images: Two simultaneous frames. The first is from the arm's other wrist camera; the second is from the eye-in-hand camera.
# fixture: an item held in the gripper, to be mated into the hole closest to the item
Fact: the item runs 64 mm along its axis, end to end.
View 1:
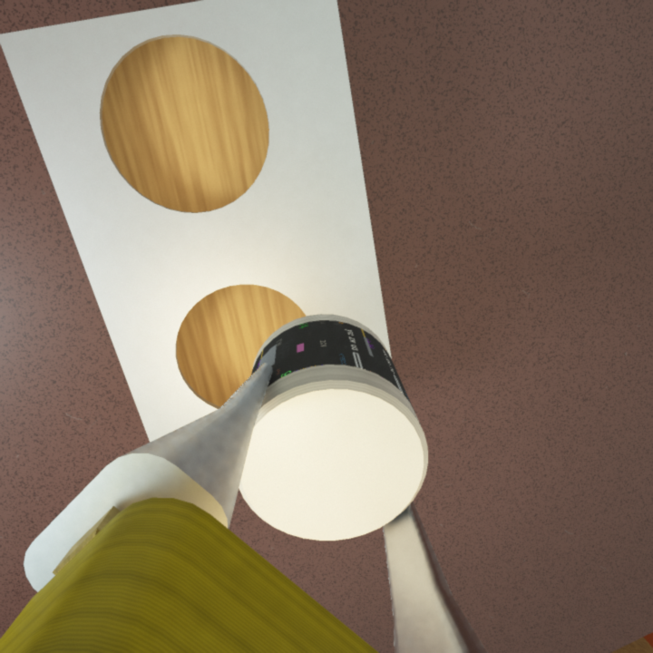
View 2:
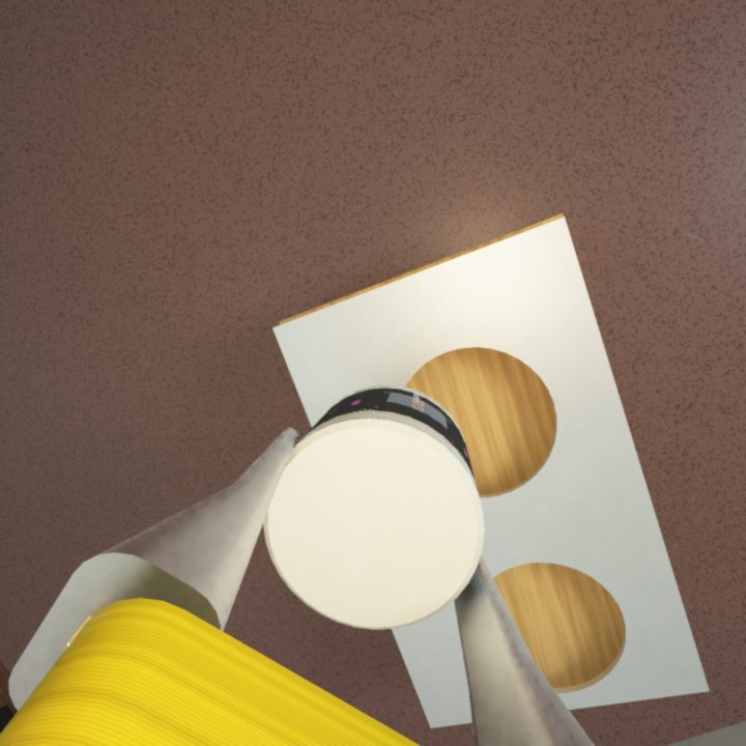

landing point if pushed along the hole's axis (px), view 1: (311, 348)
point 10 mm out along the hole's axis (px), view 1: (247, 359)
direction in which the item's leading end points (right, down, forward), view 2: [0.11, -0.15, 0.98]
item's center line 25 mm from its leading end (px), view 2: (382, 483)
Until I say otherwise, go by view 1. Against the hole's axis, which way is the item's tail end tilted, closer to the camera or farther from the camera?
farther
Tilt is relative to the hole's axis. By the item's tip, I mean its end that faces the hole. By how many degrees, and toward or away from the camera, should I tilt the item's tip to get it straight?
2 degrees, away from the camera.
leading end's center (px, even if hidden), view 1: (322, 378)
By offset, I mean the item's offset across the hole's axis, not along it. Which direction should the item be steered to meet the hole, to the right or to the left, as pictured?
It should be steered to the left.
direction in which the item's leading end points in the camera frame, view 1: [-0.05, -0.37, 0.93]
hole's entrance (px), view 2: (474, 425)
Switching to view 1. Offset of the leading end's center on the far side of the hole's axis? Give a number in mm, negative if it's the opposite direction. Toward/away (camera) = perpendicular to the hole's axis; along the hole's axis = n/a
5
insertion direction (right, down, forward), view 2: [0.21, -0.22, 0.95]
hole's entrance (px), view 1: (247, 352)
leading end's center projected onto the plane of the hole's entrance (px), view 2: (402, 431)
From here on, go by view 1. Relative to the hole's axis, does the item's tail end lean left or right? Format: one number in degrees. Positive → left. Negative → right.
7
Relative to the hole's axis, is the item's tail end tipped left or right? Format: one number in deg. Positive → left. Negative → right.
7
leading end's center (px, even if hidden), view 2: (388, 462)
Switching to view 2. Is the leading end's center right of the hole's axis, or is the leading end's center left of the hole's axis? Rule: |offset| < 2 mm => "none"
left
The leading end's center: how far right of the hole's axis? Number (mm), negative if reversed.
-31
